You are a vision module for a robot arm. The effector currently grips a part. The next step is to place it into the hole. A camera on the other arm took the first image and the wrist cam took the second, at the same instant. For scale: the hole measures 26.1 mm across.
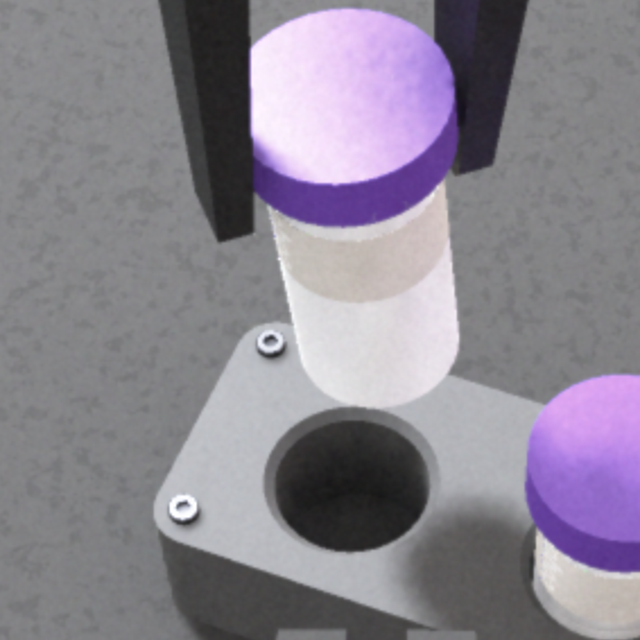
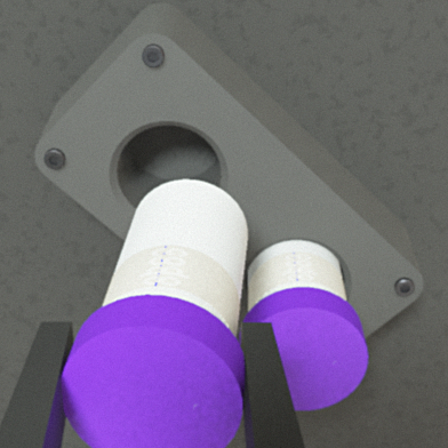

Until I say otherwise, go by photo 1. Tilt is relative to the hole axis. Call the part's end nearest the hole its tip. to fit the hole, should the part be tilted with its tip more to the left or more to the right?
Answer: left

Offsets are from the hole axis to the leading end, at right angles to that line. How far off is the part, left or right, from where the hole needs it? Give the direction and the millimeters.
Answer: 5.5 mm right

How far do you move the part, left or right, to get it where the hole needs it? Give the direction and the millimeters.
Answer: 5.5 mm left

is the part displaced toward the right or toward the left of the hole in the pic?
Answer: toward the right

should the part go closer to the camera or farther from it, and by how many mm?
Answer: closer to the camera, 4.5 mm
